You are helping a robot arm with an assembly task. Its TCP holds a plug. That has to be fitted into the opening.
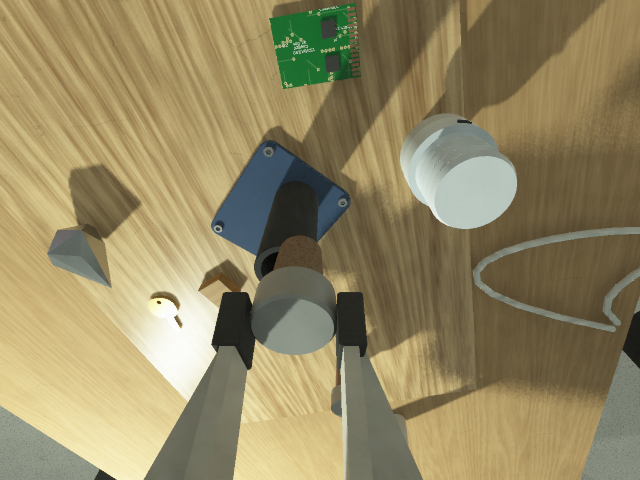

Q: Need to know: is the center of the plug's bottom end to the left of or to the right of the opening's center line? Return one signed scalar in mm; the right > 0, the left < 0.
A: 5.5
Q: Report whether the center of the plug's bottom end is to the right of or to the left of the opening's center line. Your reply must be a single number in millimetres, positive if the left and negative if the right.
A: -5.5
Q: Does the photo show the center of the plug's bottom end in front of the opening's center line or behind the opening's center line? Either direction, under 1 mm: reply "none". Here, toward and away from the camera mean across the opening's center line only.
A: In front
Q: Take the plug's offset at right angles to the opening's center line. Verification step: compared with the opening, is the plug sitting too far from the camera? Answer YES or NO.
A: NO
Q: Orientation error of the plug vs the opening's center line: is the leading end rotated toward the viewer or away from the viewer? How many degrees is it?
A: 0 deg
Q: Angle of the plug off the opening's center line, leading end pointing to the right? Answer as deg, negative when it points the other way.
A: 0
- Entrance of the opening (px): (284, 270)
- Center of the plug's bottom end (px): (300, 253)
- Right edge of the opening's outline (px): (308, 274)
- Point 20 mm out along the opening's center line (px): (279, 303)
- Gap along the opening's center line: 0.6 mm
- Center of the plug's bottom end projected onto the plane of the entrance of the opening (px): (300, 252)
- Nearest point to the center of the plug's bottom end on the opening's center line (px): (284, 271)
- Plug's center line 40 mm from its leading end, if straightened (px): (291, 328)
